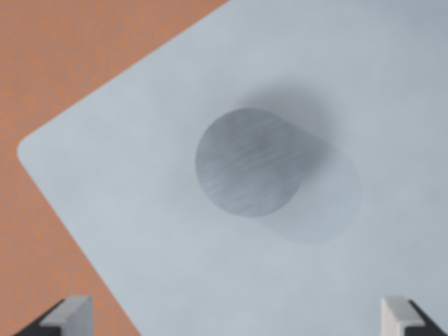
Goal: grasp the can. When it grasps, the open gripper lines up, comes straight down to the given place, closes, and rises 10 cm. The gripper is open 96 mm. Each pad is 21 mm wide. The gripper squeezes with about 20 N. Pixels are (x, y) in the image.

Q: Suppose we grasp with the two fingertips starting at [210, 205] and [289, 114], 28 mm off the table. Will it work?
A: Yes
